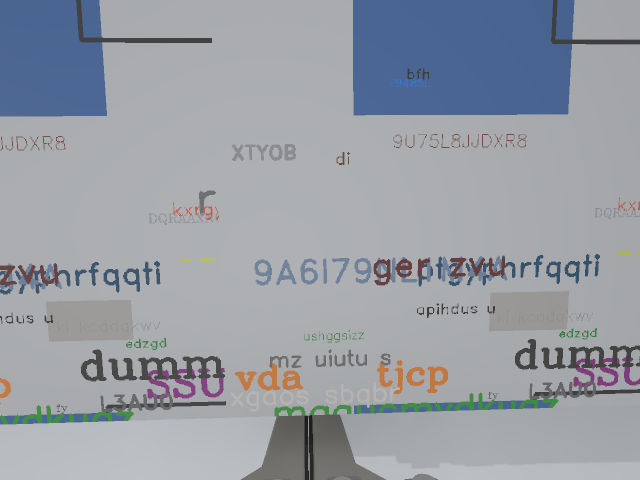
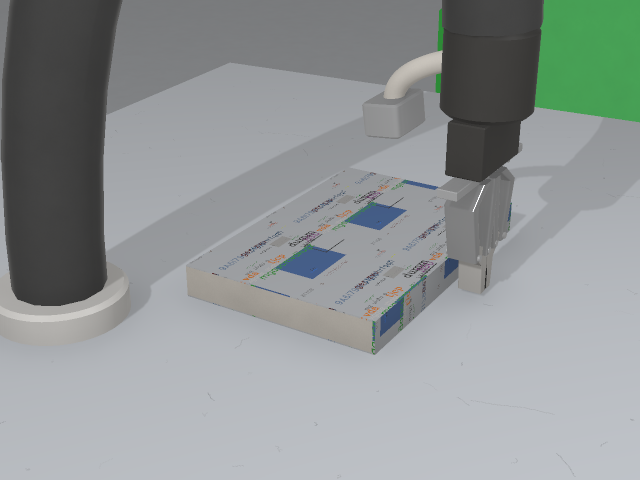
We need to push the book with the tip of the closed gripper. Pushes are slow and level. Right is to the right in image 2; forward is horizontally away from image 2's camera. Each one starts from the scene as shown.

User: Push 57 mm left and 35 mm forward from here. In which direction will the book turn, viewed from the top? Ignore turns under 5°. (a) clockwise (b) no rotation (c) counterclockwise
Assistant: b

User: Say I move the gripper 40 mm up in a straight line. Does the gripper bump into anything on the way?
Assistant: No

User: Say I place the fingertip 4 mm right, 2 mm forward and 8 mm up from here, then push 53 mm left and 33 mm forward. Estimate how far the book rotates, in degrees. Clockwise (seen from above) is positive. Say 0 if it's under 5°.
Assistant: 0

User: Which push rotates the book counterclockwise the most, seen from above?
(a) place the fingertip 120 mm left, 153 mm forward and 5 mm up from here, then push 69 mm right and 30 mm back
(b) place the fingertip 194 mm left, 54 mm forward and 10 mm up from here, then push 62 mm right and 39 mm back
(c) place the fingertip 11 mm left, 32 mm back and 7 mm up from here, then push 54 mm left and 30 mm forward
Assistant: (b)

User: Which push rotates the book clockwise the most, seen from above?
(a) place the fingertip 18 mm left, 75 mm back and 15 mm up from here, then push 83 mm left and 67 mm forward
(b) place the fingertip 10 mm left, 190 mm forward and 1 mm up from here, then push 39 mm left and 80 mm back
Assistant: (a)
